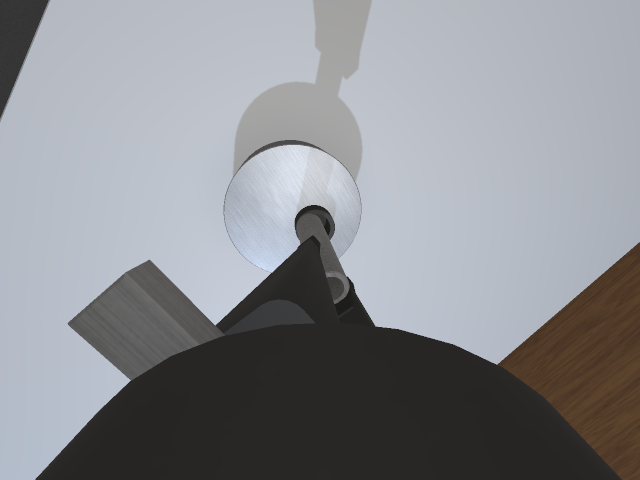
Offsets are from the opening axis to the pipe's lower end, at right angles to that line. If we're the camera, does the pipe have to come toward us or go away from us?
away from us

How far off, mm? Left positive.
3.6 mm

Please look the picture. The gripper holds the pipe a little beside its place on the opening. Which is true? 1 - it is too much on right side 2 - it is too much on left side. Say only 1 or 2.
2

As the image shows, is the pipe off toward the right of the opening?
No
